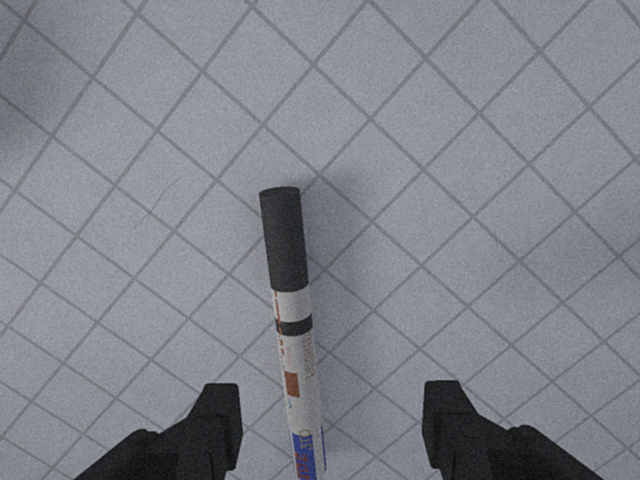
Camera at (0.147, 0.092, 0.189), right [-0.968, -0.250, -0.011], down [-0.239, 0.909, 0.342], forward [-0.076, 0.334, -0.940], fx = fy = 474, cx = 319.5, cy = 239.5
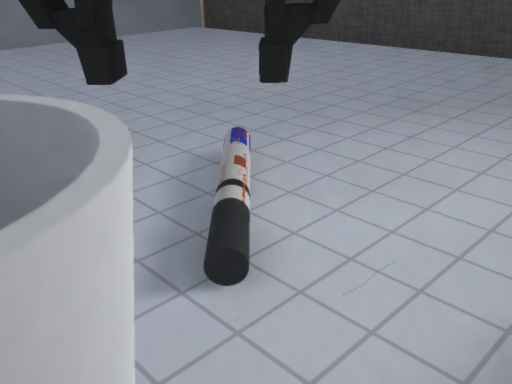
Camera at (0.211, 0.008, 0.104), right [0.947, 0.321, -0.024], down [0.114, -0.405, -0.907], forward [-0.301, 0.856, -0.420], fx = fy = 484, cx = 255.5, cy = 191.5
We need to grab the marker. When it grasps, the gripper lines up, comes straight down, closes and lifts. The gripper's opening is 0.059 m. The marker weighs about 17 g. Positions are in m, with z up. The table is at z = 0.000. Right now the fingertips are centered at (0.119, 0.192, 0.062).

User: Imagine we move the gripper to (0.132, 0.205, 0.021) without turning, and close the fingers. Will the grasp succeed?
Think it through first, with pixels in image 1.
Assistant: Open fingertips: (221, 360) and (363, 358)
Their height above the table: 0.021 m
Way in: clear.
Between the pads: nothing. They close 0.005 m short of it.
Answer: No

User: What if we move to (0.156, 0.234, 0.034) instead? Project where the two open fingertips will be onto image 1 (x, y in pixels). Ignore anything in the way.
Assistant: (143, 425) and (288, 423)

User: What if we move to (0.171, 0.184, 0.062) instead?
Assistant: (81, 352) and (269, 349)
